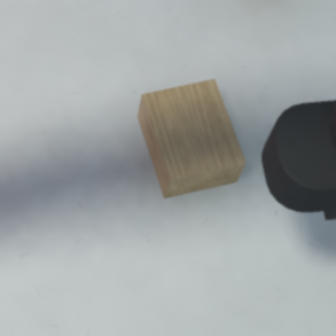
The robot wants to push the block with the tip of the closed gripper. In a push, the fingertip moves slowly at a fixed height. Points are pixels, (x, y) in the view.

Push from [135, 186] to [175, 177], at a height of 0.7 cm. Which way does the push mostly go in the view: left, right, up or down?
right

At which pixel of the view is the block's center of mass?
[189, 138]

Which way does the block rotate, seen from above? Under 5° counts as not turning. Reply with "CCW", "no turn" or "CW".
CCW
